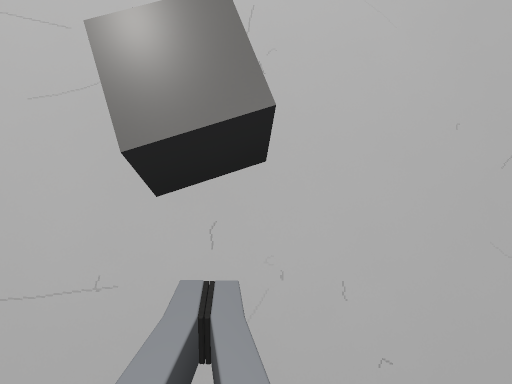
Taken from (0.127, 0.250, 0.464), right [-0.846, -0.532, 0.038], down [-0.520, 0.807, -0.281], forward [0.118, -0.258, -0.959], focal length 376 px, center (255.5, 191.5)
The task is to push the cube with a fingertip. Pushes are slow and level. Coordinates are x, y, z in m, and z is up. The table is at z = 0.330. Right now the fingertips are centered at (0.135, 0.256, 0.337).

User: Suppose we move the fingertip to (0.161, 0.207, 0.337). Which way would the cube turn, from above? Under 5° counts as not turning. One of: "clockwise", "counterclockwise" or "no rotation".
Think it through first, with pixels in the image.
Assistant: The push goes from (209, 302) to (226, 146).
In the image, it goes mostly up.
The center of mass is at (187, 100). Projected to the push's height, it's at (192, 120).
The push's line passes right of the center of mass.
Pushing up, right of the center of mass, turns it counterclockwise.
Answer: counterclockwise
